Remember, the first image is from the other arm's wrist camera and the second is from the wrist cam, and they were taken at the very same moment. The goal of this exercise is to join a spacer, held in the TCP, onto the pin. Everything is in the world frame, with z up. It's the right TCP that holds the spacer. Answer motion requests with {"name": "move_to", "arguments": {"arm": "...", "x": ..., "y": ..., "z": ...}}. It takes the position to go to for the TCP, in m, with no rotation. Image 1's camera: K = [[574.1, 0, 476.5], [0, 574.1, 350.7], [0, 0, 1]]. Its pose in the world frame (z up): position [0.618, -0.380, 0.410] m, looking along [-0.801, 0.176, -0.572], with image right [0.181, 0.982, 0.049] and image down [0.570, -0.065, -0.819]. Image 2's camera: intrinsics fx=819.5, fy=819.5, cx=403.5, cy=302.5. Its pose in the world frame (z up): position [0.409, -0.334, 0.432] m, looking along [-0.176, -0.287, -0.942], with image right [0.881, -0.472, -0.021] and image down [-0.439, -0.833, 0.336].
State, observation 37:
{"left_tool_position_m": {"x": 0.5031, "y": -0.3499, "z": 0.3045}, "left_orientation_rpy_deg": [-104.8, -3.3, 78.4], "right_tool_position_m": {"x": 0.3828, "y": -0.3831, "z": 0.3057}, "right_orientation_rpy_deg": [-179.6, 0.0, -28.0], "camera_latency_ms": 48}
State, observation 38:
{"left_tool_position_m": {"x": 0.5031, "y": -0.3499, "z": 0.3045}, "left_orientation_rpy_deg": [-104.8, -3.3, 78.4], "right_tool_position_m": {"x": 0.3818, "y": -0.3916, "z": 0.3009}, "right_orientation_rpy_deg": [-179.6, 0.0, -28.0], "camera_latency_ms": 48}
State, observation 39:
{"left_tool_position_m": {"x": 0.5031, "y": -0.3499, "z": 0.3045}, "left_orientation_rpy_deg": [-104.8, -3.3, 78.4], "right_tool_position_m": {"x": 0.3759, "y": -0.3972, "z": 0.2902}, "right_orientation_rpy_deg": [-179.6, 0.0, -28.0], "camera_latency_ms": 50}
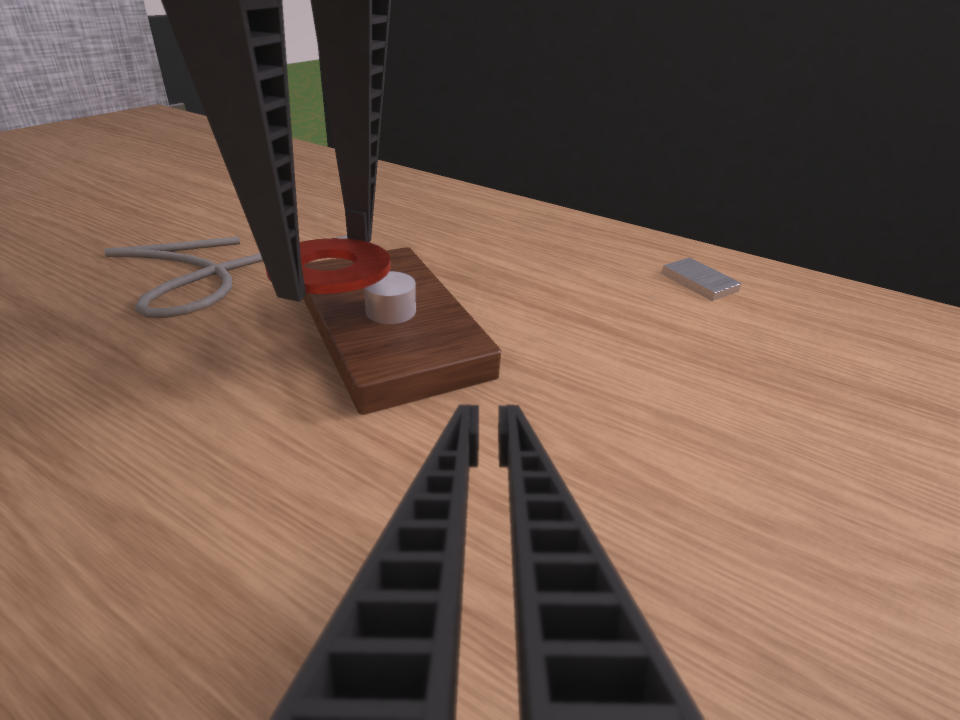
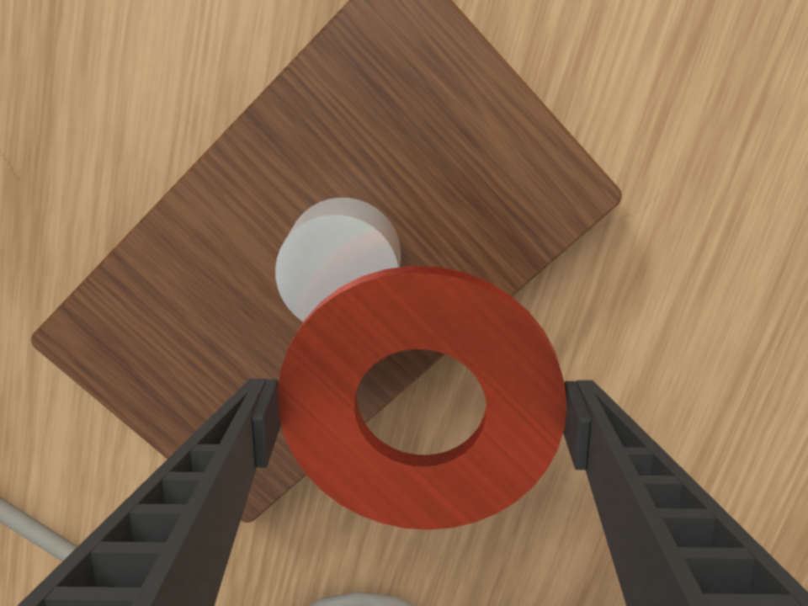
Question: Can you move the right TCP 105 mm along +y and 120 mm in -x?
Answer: {"name": "move_to", "arguments": {"arm": "right", "x": 0.2559, "y": -0.2922, "z": 0.2902}}
